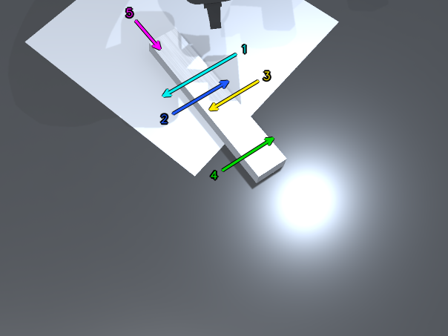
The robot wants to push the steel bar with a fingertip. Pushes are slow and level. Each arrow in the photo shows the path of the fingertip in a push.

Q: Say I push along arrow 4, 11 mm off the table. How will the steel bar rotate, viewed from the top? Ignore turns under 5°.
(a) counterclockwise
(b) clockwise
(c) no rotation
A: a
